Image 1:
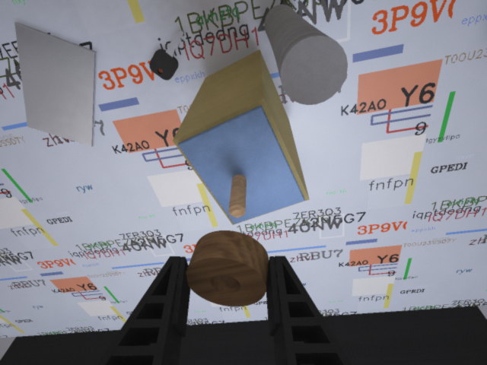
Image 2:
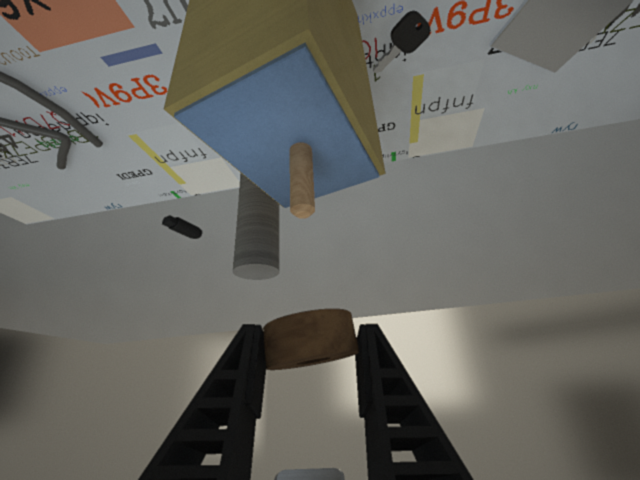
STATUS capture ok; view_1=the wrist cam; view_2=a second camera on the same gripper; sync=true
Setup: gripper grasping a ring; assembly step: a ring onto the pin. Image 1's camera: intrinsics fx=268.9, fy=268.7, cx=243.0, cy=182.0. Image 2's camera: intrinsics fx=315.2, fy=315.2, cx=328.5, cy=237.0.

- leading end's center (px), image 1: [231, 255]
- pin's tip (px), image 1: [236, 213]
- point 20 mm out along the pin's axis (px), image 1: [234, 249]
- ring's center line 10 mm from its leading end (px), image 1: [225, 282]
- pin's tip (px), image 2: [302, 214]
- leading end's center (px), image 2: [307, 321]
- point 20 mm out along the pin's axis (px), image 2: [304, 278]
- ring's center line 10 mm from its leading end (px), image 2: [313, 358]
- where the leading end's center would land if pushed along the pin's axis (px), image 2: [304, 228]
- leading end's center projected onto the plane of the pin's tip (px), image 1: [236, 199]
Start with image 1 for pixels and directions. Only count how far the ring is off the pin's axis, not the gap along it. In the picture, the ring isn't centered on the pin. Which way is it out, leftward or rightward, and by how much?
Leftward, 0.7 mm
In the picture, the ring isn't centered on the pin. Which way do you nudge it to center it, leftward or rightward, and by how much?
Rightward, 0.7 mm
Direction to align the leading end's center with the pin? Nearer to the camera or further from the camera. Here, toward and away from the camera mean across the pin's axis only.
further
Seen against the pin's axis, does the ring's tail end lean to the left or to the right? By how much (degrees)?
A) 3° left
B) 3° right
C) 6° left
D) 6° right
C
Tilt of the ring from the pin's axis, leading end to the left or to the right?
right
